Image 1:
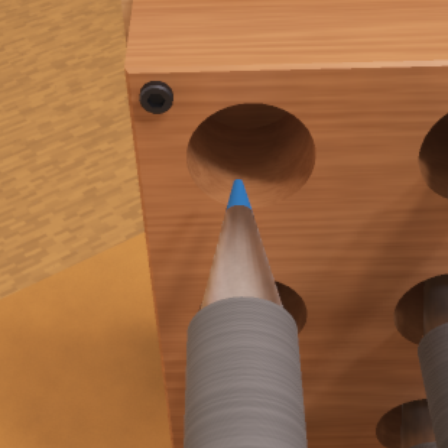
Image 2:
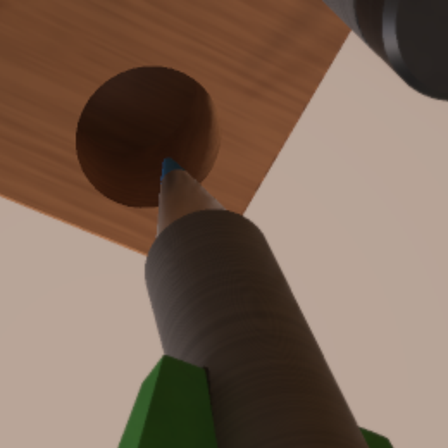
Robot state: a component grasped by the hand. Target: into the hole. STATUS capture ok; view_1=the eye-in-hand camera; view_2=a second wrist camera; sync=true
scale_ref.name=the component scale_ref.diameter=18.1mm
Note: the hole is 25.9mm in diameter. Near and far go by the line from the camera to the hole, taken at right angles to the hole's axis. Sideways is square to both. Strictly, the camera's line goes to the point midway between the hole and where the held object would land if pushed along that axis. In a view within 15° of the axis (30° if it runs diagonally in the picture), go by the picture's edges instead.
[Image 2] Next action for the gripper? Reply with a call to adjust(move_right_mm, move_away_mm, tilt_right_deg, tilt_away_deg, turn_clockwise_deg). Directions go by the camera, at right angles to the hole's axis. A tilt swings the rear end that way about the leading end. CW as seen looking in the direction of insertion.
adjust(-1.8, -2.0, 0, 0, 0)
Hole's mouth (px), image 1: (251, 158)
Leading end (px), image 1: (238, 182)
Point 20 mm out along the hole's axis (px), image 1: (254, 224)
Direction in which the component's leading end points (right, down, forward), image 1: [-0.02, -0.72, 0.69]
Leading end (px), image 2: (168, 162)
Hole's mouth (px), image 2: (148, 139)
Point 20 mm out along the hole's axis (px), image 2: (164, 184)
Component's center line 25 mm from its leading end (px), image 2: (191, 224)
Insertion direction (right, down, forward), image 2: [-0.10, -0.57, 0.82]
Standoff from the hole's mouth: 8 mm
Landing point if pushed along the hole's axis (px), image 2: (162, 145)
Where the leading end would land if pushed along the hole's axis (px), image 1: (237, 158)

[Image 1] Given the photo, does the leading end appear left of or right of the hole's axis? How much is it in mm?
3 mm left
